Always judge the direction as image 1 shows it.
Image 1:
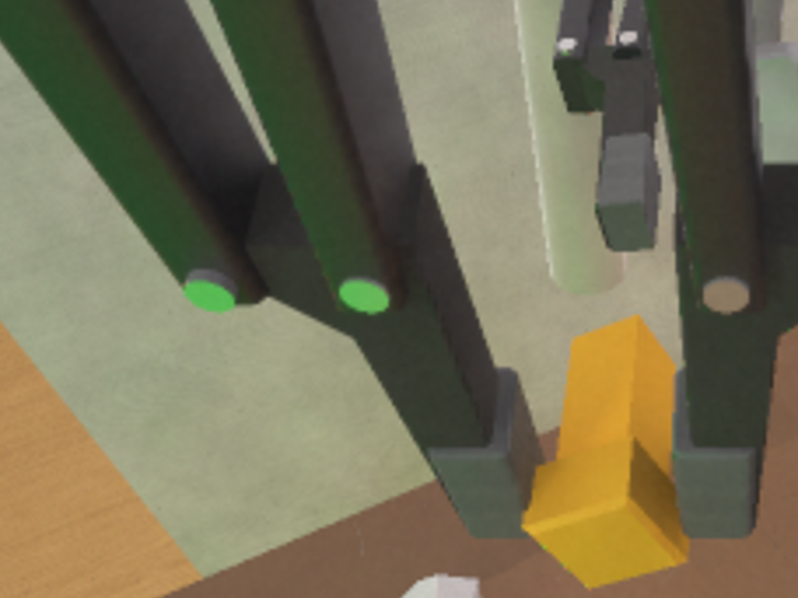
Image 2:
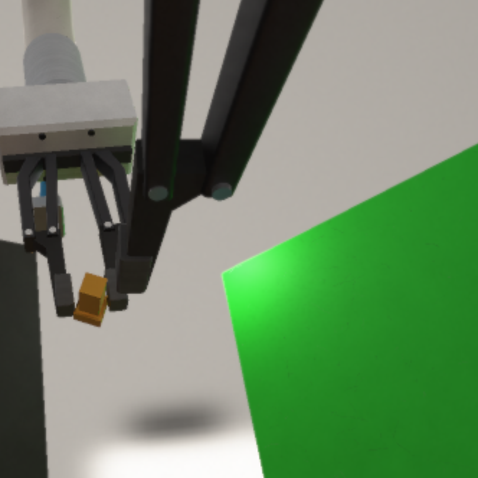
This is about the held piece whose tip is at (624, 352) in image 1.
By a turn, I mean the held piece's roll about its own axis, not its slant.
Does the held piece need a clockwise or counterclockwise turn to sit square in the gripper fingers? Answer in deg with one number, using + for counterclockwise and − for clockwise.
-25.5
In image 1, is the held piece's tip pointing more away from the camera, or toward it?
Away
